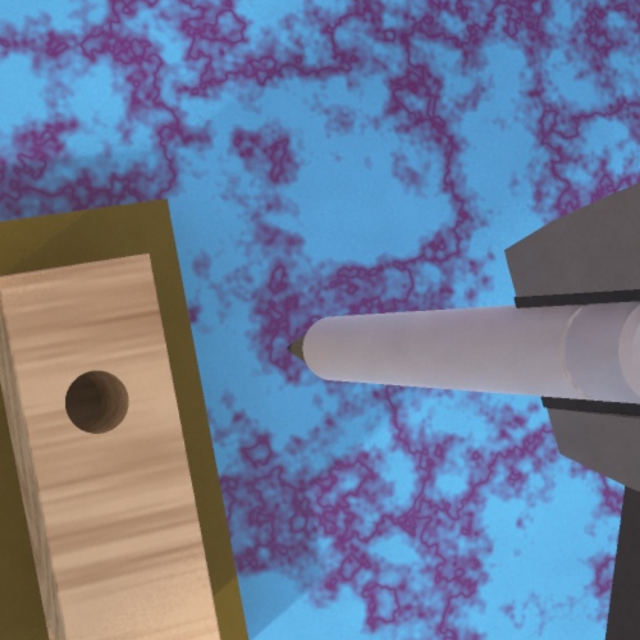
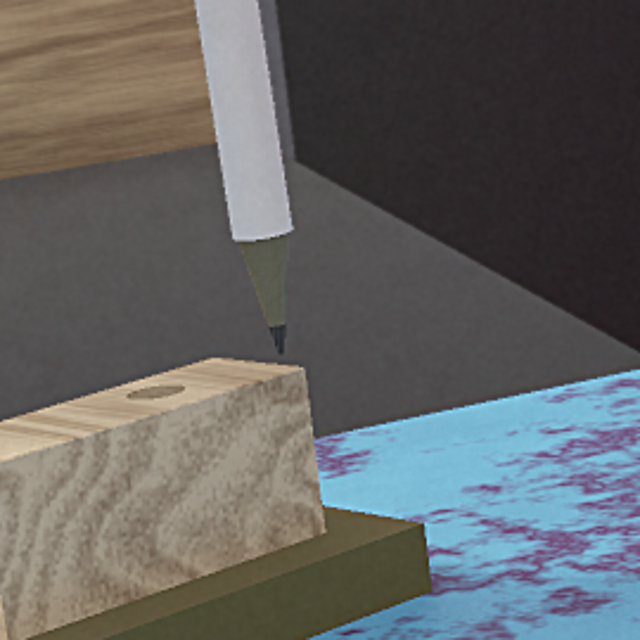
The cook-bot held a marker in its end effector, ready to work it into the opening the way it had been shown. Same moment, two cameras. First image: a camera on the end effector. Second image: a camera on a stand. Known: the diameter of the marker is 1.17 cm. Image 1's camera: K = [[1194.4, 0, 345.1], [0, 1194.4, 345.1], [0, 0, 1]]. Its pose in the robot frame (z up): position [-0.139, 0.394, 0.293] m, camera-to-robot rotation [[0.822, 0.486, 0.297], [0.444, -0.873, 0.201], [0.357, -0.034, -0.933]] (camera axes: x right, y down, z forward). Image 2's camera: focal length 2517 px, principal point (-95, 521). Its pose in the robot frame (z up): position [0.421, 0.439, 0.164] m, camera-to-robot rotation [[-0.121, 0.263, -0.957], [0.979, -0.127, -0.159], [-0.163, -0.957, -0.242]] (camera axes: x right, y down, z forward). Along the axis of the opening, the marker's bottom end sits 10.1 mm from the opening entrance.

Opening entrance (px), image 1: (97, 402)
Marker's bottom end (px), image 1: (289, 348)
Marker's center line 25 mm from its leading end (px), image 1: (333, 348)
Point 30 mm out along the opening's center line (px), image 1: (125, 403)
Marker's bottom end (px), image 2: (281, 354)
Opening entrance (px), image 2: (156, 392)
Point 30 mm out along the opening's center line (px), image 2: (136, 253)
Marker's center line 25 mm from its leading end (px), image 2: (262, 231)
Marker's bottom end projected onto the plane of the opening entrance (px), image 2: (287, 403)
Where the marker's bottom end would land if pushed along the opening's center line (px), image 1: (274, 349)
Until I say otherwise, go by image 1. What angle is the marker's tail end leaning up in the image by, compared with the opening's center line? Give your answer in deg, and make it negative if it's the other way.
-2
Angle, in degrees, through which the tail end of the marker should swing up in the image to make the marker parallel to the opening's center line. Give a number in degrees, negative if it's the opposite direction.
2
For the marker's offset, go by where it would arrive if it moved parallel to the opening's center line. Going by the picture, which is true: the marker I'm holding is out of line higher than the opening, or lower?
higher
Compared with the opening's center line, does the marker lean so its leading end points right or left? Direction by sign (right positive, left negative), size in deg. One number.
-1
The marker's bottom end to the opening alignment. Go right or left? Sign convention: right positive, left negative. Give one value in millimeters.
-37
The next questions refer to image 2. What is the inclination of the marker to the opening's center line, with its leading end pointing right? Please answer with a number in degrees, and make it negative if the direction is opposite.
1
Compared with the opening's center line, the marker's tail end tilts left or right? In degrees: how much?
1 deg left
